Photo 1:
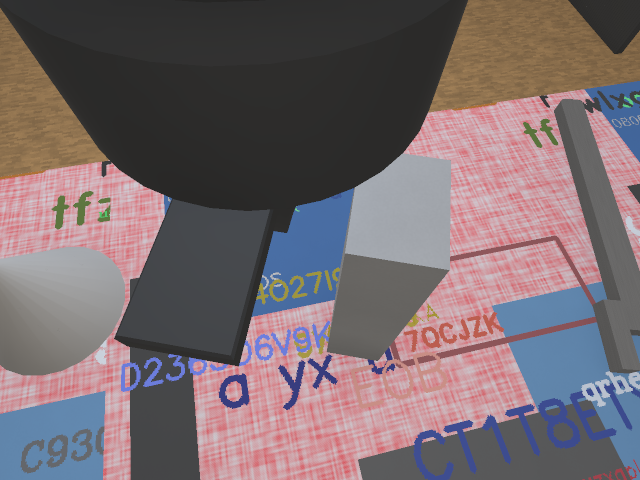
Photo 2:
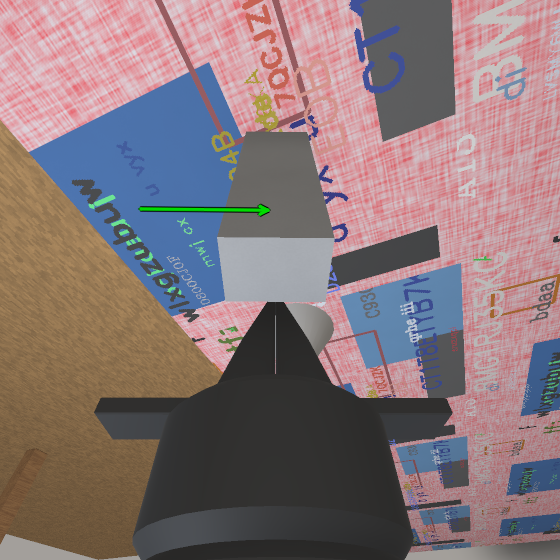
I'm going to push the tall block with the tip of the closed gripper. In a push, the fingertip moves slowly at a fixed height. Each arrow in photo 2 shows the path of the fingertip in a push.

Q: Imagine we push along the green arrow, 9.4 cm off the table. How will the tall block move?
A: It starts to tip over.
